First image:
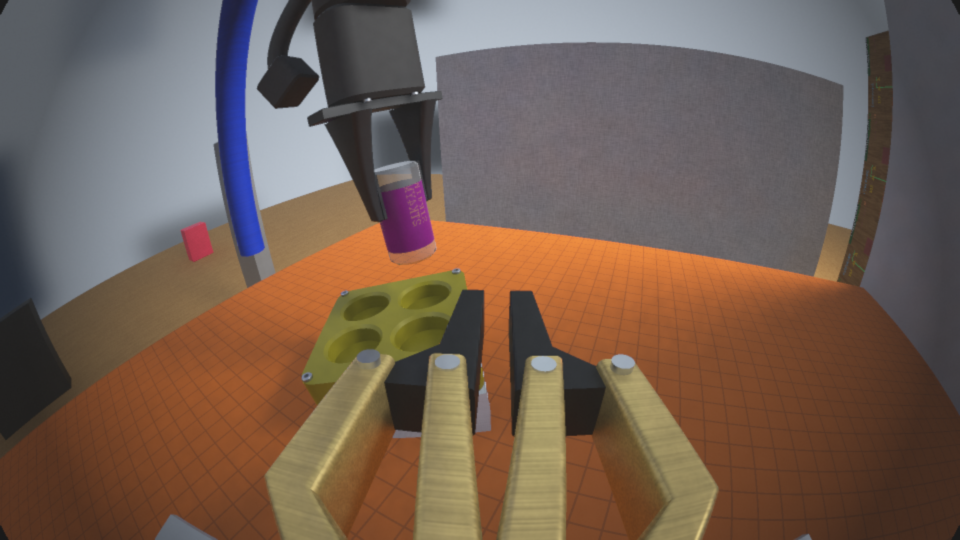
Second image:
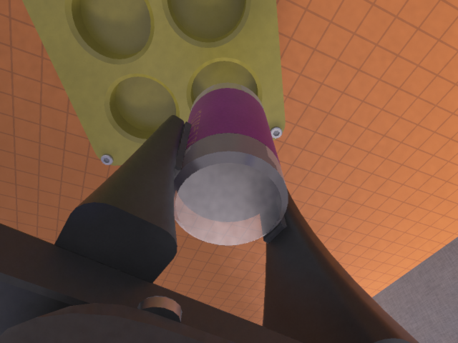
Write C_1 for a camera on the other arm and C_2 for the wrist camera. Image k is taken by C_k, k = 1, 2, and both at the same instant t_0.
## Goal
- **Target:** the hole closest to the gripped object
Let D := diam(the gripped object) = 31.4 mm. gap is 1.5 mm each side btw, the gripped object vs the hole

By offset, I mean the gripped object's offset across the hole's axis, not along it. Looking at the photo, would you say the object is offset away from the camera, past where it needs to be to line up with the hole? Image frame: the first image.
Yes
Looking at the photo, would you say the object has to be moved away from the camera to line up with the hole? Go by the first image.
No
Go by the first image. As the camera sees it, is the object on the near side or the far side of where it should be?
the far side
